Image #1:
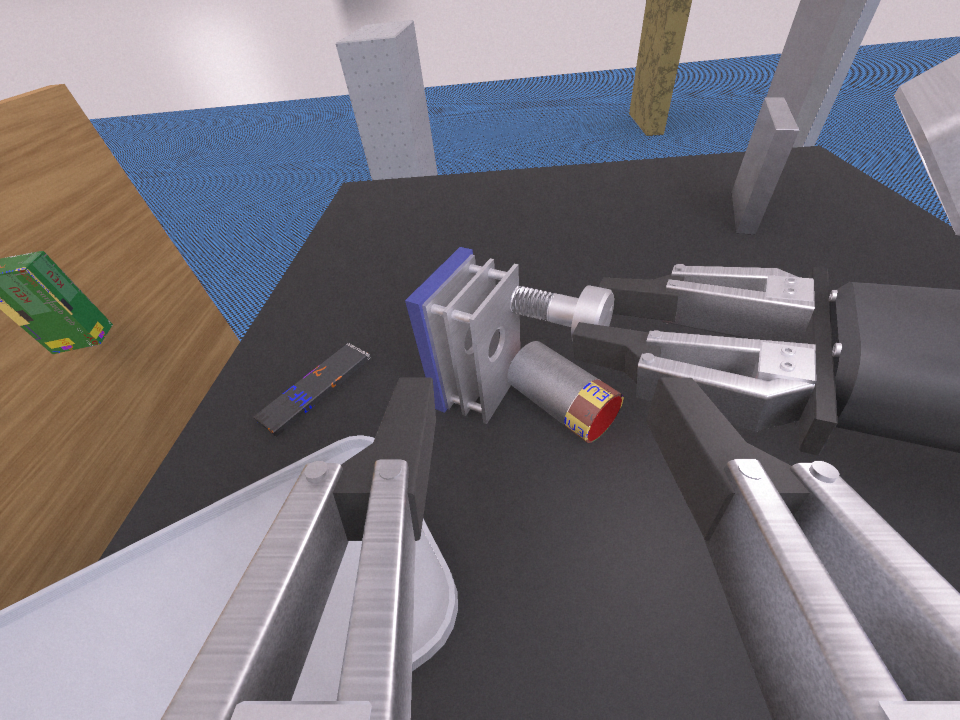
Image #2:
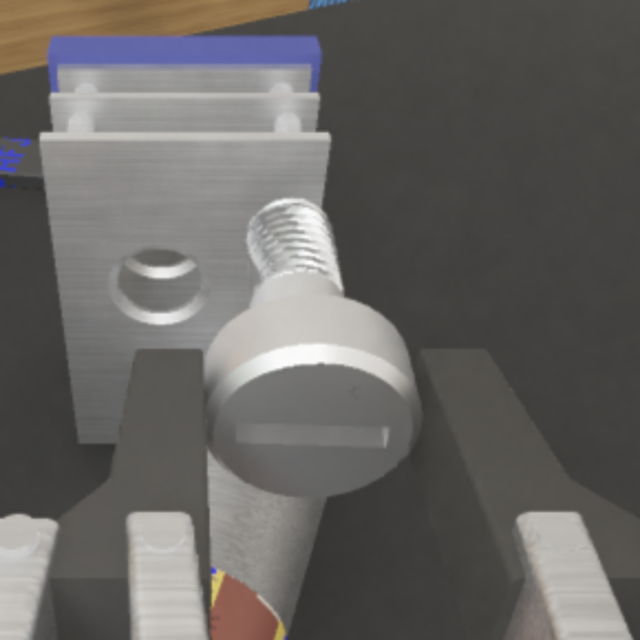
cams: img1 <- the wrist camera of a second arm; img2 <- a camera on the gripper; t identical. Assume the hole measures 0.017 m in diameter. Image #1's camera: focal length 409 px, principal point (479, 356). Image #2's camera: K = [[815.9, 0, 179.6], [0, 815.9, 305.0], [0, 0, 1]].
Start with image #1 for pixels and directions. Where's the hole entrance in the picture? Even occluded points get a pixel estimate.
(497, 344)

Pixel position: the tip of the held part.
(516, 299)

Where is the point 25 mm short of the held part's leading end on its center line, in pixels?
(557, 308)

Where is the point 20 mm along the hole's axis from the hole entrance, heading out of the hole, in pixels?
(530, 354)

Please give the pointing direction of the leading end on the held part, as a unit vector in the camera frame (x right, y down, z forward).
[-0.85, -0.27, 0.45]

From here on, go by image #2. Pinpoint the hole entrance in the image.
(159, 286)

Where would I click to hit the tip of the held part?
(288, 232)

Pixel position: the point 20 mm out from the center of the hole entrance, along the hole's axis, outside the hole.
(157, 358)

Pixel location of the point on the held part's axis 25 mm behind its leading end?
(298, 317)

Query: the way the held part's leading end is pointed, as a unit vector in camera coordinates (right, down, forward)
[0.04, -0.62, 0.78]

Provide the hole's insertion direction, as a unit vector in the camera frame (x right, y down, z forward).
[0.00, -0.67, 0.75]

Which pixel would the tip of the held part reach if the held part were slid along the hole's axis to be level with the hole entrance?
(288, 230)

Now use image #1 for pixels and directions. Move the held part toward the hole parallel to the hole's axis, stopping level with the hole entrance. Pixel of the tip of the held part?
(515, 299)

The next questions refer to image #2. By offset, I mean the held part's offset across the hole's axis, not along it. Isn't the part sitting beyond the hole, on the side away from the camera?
No

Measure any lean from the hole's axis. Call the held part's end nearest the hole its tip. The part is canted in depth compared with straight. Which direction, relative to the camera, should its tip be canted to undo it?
Toward the camera

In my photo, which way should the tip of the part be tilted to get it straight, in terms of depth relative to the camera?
Toward the camera

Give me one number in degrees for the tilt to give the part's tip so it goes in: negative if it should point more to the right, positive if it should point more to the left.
+2.1°
